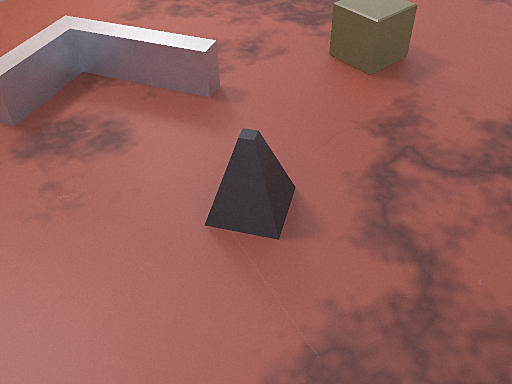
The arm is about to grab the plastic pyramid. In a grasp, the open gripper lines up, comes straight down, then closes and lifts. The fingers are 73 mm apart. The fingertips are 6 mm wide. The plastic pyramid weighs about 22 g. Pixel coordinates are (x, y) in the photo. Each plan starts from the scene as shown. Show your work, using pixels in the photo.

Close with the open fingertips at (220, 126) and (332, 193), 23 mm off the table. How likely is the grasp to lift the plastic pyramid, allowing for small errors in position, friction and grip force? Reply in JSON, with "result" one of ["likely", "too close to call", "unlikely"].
Way in: clear.
The fingers overlap it by 7 mm from their tips.
They meet a corner or a slope.
That's too steep for friction to hold.
Answer: {"result": "unlikely"}

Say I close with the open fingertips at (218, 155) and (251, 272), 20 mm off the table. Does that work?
Way in: clear.
The fingers overlap it by 14 mm from their tips.
They only catch its edge, so the first finger pushes it aside.
Answer: No.

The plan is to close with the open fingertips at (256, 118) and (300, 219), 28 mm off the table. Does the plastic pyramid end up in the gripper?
Way in: clear.
The fingers overlap it by 8 mm from their tips.
They meet a corner or a slope.
That's too steep for friction to hold.
Answer: No.
